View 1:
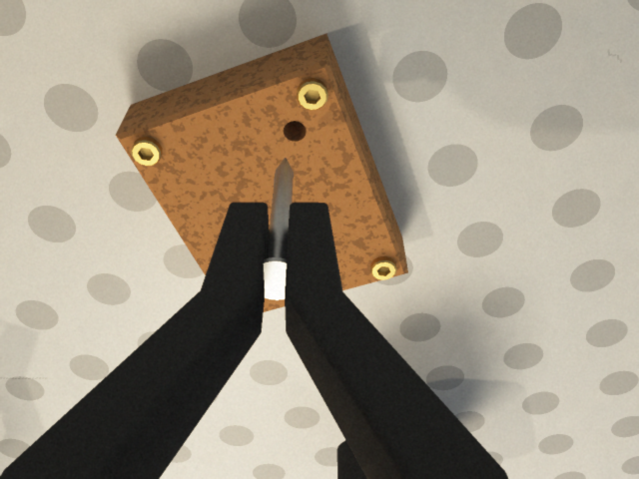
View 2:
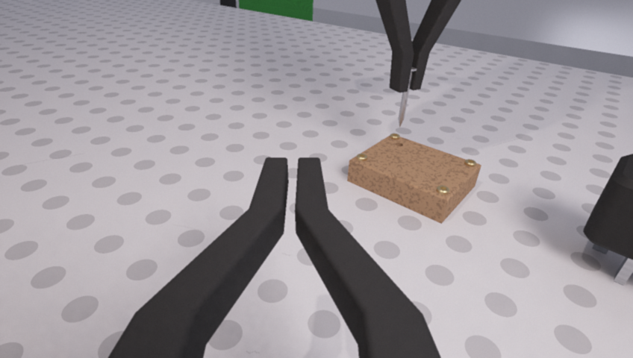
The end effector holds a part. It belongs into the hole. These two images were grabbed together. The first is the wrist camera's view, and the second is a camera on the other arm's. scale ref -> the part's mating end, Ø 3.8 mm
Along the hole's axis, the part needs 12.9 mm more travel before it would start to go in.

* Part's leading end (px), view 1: (285, 158)
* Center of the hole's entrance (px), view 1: (294, 131)
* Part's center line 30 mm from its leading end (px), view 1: (278, 248)
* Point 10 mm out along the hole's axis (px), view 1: (293, 154)
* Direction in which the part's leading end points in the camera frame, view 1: [0.00, -0.62, 0.79]
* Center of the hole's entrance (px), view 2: (399, 144)
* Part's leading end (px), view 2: (399, 126)
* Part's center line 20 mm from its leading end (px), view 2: (404, 97)
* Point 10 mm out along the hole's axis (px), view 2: (401, 130)
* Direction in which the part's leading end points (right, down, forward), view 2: [-0.04, 0.84, 0.53]
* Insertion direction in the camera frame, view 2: [-0.04, 0.84, 0.53]
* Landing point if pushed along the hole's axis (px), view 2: (396, 144)
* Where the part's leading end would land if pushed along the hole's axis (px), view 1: (287, 129)
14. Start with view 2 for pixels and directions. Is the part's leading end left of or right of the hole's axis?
Left
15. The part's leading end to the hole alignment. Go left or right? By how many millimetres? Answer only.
Right, 1.5 mm
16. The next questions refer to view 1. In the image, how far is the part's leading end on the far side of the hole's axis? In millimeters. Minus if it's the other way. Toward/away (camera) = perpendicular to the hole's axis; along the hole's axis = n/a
-0.4
